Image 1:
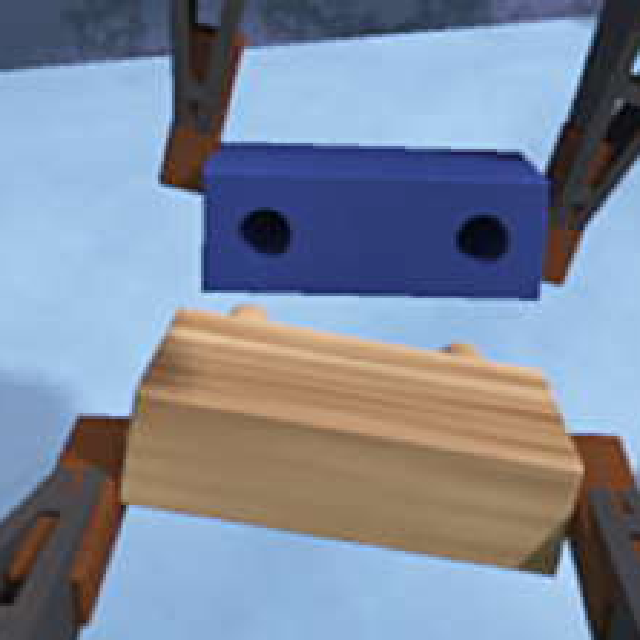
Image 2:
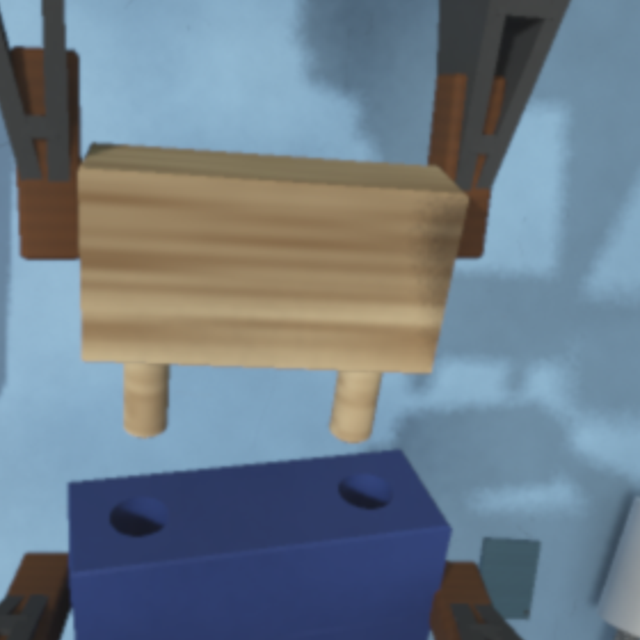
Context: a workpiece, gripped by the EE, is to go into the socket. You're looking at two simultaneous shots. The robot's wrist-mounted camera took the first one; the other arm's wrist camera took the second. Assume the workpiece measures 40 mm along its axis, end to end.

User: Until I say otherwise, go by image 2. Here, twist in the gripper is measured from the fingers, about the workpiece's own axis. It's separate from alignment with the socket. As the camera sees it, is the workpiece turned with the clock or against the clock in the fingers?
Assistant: with
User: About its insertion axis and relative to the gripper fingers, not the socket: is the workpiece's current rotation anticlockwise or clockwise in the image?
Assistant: clockwise
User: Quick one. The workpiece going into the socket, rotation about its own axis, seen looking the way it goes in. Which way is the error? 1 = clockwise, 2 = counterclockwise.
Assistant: 1
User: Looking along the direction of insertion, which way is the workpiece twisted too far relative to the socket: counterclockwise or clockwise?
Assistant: clockwise
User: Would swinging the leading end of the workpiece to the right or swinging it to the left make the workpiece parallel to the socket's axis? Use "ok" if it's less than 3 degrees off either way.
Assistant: ok
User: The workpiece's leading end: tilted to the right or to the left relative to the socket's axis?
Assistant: left
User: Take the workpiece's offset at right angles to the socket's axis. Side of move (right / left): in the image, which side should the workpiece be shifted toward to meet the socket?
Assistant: Right
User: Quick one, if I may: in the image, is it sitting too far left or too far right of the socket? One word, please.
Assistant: left
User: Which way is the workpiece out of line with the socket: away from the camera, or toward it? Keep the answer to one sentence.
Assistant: It is out of line away from the camera.
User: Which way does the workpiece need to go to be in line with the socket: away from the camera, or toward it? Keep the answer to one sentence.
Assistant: It needs to go toward the camera.
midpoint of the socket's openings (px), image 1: [374, 237]
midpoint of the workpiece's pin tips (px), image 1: [353, 342]
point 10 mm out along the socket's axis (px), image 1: [377, 258]
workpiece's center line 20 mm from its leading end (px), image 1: [351, 402]
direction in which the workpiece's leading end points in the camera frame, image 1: [0.01, -0.21, 0.98]
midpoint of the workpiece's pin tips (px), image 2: [249, 430]
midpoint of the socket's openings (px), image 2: [256, 503]
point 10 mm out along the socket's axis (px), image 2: [260, 441]
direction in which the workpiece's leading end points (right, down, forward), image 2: [-0.09, 0.88, 0.46]
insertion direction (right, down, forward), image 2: [-0.06, 0.88, 0.47]
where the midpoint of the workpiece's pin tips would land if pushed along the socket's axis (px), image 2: [249, 434]
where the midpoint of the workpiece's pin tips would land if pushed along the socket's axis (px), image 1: [353, 340]
